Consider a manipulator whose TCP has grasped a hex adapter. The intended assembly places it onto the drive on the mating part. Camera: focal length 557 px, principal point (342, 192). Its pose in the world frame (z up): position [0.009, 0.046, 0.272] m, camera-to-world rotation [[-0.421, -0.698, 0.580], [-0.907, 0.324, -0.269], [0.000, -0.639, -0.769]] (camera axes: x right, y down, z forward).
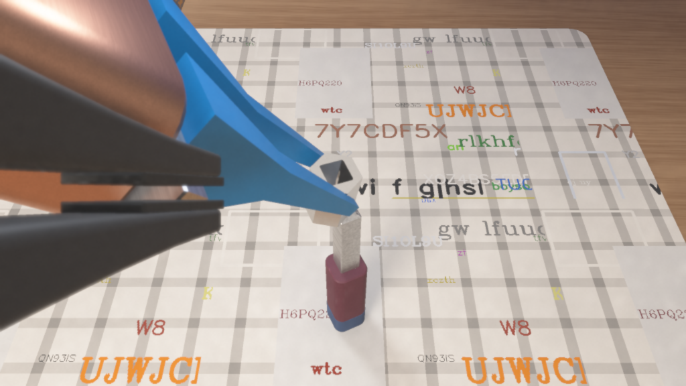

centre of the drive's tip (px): (346, 209)
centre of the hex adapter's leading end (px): (327, 207)
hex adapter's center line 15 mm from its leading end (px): (332, 185)
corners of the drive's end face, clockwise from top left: (334, 206), (351, 200), (359, 213), (342, 219)
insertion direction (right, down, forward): [0.00, 0.64, 0.77]
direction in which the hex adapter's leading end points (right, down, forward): [-0.16, 0.57, 0.80]
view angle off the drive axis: 38°
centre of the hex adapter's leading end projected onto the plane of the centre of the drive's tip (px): (327, 214)
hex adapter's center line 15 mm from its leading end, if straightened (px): (326, 183)

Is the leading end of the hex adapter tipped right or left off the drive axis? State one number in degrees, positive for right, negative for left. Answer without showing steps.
-9

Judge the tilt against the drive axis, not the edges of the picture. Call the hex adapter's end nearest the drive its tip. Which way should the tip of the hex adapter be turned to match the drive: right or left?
Right

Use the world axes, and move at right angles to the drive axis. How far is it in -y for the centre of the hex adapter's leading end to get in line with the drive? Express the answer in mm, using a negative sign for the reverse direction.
+8.1

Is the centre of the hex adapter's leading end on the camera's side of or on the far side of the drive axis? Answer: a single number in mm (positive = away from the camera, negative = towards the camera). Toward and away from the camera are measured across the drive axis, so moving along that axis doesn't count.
-2.4

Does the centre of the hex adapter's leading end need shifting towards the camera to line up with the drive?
no

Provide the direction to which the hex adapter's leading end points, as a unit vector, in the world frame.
[0.14, 0.12, -0.98]

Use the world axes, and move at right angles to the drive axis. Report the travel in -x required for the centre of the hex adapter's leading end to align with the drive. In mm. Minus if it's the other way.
+1.0
